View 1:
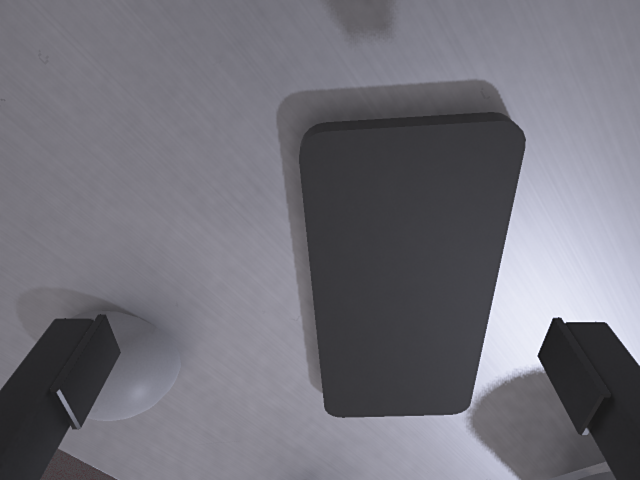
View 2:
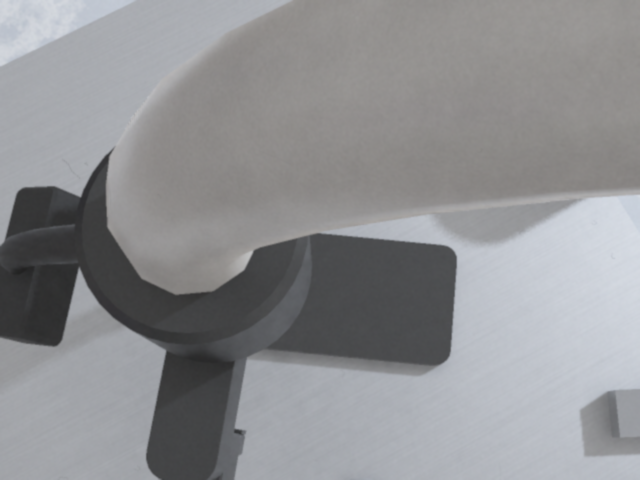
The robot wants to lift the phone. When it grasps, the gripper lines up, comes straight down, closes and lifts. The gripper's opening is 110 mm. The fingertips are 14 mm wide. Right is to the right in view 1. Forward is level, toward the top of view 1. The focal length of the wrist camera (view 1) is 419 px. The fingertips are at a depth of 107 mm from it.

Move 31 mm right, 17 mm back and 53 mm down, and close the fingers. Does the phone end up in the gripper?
Yes.

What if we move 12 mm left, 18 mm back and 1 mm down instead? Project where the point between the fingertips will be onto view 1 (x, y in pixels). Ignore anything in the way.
(283, 377)

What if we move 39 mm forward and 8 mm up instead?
(329, 219)

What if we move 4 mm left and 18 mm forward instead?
(308, 279)

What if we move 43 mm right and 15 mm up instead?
(517, 384)

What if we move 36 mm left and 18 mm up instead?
(164, 394)

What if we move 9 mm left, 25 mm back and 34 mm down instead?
(301, 312)

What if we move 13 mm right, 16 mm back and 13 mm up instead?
(378, 419)
